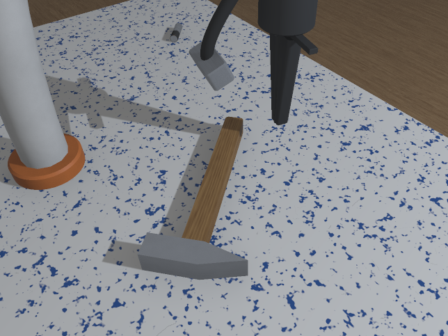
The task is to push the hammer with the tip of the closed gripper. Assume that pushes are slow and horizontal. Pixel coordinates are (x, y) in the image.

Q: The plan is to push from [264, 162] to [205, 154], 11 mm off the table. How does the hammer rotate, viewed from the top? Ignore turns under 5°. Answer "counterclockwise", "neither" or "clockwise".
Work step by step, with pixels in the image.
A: In the image, it goes mostly left.
The center of mass is at [189, 246].
The push's line passes above the center of mass.
Pushing left, above the center of mass, turns it counterclockwise.
Answer: counterclockwise
